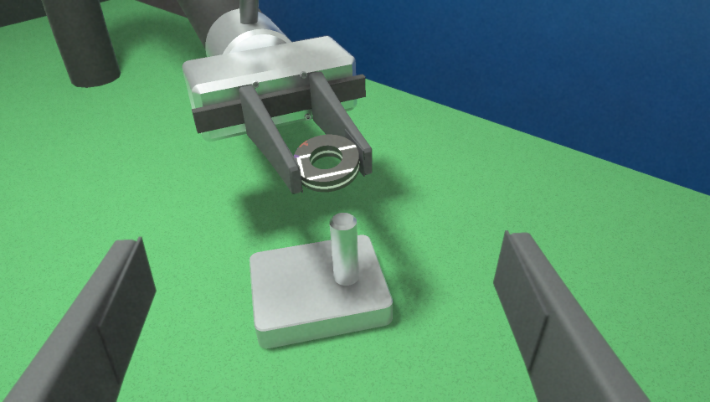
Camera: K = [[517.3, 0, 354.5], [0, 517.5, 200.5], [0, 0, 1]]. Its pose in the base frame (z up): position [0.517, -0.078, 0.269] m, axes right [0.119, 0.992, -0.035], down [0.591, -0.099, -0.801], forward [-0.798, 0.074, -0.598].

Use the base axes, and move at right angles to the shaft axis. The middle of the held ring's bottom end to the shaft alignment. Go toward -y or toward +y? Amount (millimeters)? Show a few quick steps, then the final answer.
Move to the right ≈ 6.9 mm, along [0.05, 1.00, 0.00]
Move away from the viewer ≈ -3.2 mm, along [-1.00, 0.05, 0.00]
y: 6.9 × 1.0 + -3.2 × 0.05 = 6.7 mm
So: +y, 6.7 mm
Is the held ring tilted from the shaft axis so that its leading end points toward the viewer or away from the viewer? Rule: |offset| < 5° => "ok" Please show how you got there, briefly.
If it were straight, the held ring would be seen about 57° from end-on
It's seen about 44° from end-on
Its tail end leans 57 - 44 = 13° toward the viewer, so its leading end points away from the viewer
So: Away
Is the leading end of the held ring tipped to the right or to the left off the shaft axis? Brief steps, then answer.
Leading end at (327, 168)
10 mm back along its center line: (325, 155)
If it were straight, that would be at (326, 153)
The difference has a component of 0.8 px to the left
At about 1.77 px/mm, that's 0.8 / 1.77 = 0.5 mm
Its tail end leans asin(0.5 / 10) = 3° that way, so its leading end points to the right
So: Right
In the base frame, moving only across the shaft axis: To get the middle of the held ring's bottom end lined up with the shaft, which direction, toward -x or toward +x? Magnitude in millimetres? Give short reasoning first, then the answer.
Move to the right ≈ 6.9 mm, along [0.05, 1.00, 0.00]
Move away from the viewer ≈ -3.2 mm, along [-1.00, 0.05, 0.00]
x: 6.9 × 0.05 + -3.2 × -1.0 = 3.5 mm
So: +x, 3.5 mm
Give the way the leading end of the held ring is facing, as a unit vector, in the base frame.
[-0.23, 0.06, -0.97]
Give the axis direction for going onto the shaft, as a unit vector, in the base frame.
[0.00, 0.00, -1.00]
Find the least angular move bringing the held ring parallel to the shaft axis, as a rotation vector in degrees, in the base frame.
[-3, -13, 0]
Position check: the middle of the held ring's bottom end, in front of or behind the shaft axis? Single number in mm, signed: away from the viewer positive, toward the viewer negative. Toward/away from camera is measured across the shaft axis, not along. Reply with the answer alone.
3.2
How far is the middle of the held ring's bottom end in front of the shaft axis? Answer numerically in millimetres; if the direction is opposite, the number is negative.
-3.2
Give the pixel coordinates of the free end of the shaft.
(342, 219)
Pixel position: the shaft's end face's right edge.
(353, 218)
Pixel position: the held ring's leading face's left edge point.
(295, 171)
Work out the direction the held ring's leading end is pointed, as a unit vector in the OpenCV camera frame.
[0.07, 0.64, 0.77]
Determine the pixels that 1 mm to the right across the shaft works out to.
1.6
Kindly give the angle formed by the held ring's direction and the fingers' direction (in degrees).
102°
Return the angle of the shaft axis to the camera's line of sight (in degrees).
51°
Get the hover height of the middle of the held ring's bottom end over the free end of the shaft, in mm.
35.8 mm
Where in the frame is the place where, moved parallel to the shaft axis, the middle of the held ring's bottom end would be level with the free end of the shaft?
(331, 216)
